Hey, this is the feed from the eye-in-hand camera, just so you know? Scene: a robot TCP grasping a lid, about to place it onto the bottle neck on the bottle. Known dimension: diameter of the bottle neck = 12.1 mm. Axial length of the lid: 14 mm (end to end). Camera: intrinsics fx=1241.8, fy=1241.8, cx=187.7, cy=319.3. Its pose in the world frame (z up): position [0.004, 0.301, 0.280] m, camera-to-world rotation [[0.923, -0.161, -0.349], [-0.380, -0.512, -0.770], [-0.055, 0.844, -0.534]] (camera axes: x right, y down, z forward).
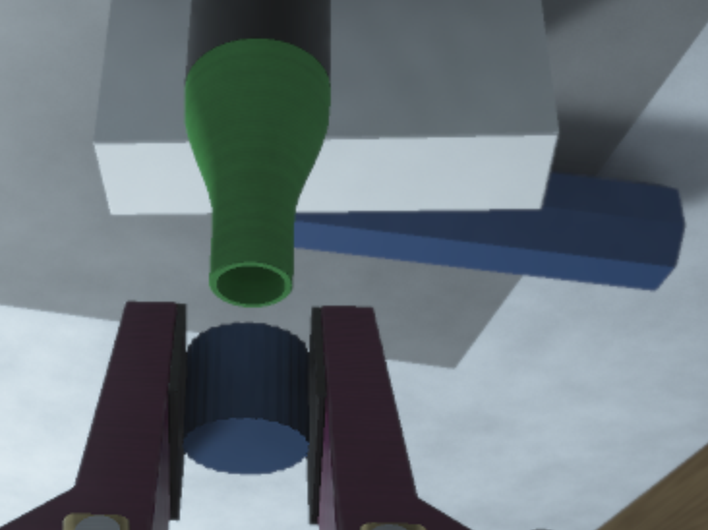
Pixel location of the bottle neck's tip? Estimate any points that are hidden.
(251, 285)

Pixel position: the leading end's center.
(247, 354)

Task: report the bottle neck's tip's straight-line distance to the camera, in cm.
17.7 cm

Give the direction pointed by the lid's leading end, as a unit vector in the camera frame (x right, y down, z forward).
[0.05, -0.84, 0.53]

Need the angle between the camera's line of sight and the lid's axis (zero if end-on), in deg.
59

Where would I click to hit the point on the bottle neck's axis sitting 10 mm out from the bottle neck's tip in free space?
(248, 345)

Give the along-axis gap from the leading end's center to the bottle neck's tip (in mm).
10.5

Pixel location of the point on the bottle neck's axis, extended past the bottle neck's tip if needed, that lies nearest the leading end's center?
(248, 348)

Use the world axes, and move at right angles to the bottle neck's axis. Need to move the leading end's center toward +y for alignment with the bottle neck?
Yes

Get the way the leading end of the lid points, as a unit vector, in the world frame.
[-0.01, 0.00, -1.00]

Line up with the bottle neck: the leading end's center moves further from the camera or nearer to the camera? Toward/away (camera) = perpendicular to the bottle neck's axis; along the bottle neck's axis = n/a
Nearer

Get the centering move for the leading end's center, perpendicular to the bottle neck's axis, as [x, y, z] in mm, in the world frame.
[0.6, 1.3, 0.0]

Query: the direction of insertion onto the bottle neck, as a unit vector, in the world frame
[0.00, 0.00, -1.00]
